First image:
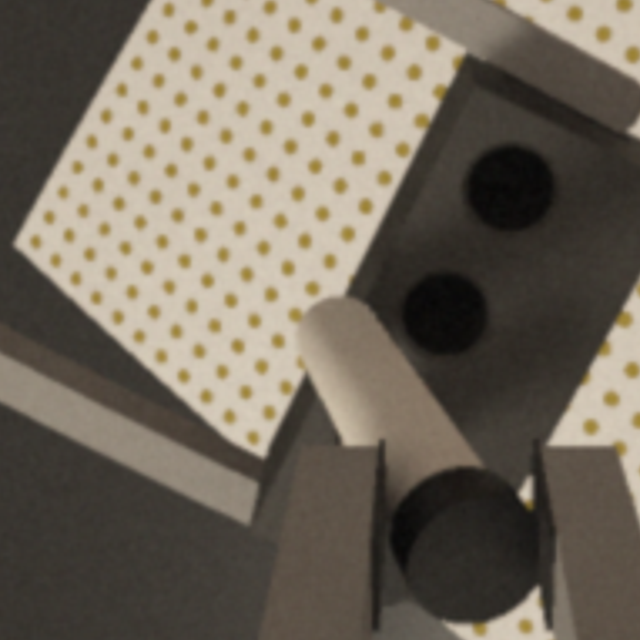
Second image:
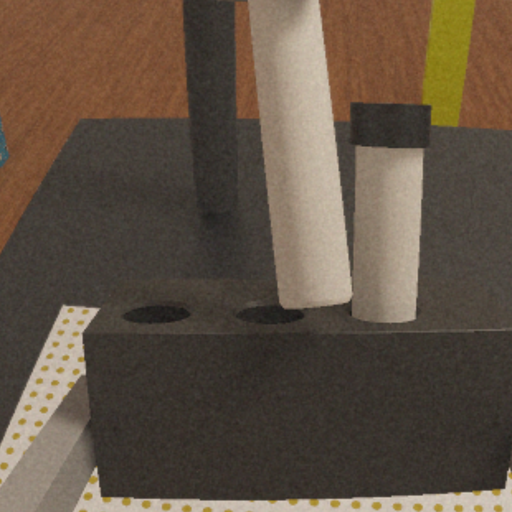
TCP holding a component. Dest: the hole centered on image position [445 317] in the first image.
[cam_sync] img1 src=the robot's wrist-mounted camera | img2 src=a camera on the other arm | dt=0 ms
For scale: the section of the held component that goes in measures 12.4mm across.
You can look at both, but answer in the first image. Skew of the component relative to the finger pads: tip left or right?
left

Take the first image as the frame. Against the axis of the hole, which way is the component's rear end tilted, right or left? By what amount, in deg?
right, 15°

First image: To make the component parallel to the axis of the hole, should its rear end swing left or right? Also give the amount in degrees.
left, 15°

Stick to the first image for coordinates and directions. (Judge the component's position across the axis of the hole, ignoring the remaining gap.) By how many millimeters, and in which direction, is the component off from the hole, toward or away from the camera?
1.5 mm away from the camera
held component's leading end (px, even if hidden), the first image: (335, 333)
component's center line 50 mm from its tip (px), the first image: (424, 476)
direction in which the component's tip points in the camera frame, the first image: [-0.29, -0.24, 0.92]
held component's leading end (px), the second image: (316, 304)
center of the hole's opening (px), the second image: (270, 311)
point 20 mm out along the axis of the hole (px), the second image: (270, 208)
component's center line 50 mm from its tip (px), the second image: (285, 20)
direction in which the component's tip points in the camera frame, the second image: [0.11, 0.99, 0.01]
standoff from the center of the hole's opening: 5.8 mm
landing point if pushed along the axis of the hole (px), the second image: (315, 336)
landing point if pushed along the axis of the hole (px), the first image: (338, 321)
